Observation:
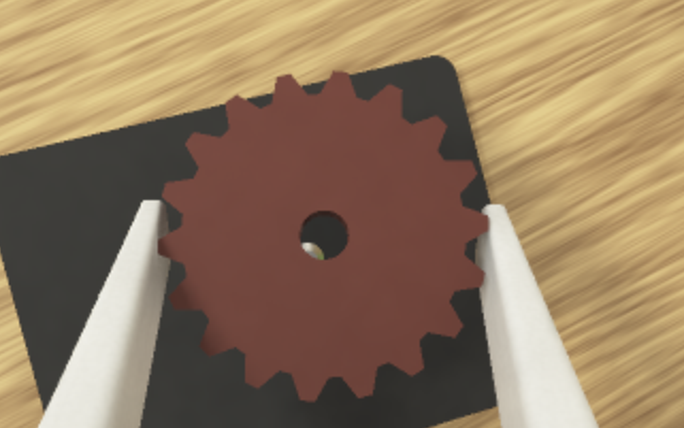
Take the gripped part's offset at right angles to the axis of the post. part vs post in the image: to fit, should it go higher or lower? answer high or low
low
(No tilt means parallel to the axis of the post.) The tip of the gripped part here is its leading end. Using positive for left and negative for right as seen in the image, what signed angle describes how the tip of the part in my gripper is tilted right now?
-8.7°
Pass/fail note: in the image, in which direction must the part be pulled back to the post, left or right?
Left
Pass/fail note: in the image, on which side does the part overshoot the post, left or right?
Right
